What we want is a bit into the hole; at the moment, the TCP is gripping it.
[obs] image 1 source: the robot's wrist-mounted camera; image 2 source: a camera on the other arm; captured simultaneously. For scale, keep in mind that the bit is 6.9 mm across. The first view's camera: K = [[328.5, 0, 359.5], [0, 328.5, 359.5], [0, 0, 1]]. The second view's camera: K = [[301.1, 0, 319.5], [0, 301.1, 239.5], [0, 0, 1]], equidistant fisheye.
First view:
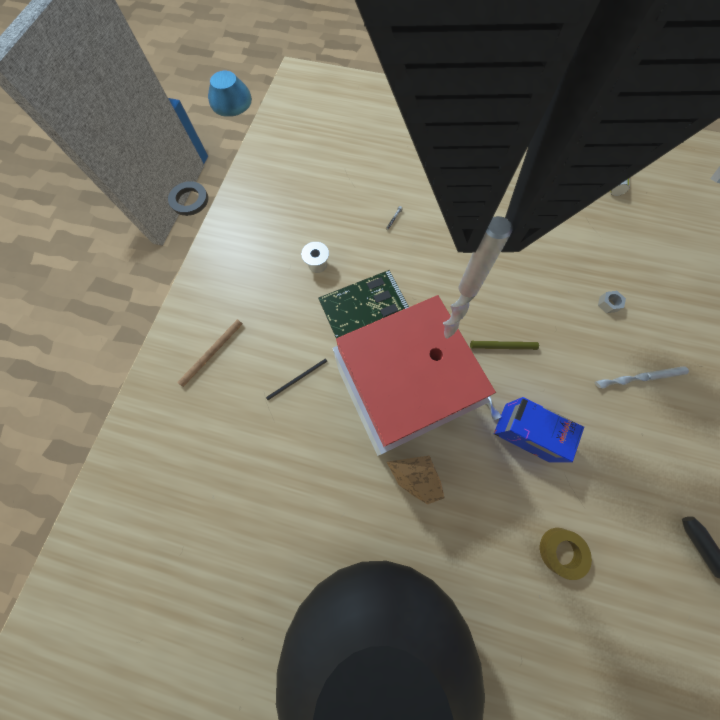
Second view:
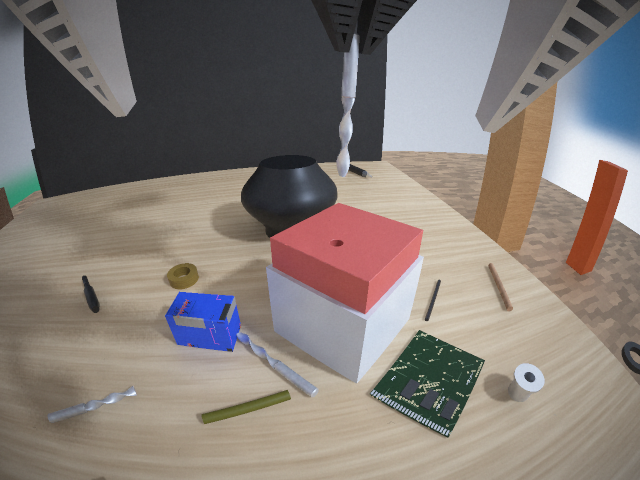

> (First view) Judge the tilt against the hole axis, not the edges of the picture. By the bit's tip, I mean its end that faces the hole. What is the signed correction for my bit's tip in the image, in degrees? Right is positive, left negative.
-3.6°
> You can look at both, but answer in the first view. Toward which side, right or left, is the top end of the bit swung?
left
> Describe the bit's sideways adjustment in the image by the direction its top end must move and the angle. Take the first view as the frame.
Right, 3.6°
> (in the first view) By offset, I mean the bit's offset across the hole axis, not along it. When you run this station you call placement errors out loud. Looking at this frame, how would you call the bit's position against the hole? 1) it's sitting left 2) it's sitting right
1
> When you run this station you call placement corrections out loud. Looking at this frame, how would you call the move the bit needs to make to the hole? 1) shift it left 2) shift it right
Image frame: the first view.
2
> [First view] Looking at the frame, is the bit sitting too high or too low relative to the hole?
Too low
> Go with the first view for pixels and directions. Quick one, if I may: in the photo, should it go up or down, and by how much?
Up, 2 mm
